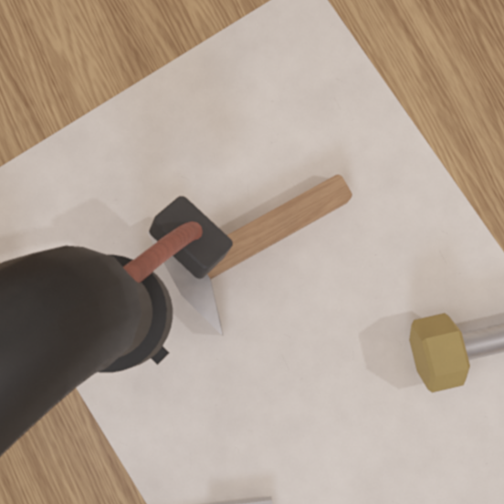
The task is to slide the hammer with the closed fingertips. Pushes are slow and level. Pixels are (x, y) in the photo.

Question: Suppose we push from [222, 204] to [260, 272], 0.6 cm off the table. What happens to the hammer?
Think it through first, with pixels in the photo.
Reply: In the photo, it goes mostly down.
The center of mass is at [194, 266].
The push's line passes right of the center of mass.
Pushing down, right of the center of mass, turns it clockwise.
Answer: It slides, and turns clockwise by about 40° (seen from above).
